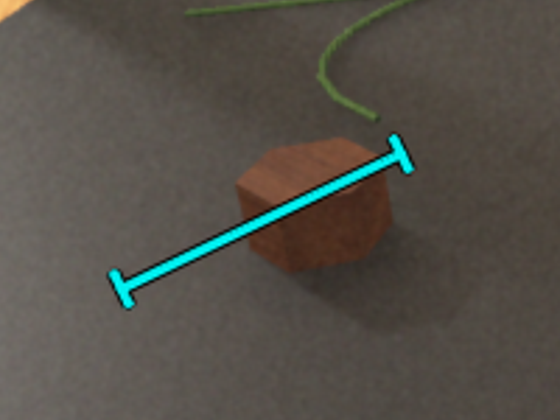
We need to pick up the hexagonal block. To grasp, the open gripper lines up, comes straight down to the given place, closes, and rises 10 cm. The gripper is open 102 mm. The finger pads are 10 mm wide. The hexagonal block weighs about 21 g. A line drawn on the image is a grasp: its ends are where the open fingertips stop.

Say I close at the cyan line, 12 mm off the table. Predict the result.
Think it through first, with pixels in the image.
Open fingertips: (121, 288) and (401, 153)
Way in: clear.
The fingers overlap it by 13 mm from their tips.
Width at the pads: 39 mm
Once gripped, the pads press on it head-on.
Weight: about 21 g
Center of mass: (316, 203), 6 mm horizontally from the middle of where it's gripped
The pads can hold that.
Answer: It's held firmly, and lifts cleanly.
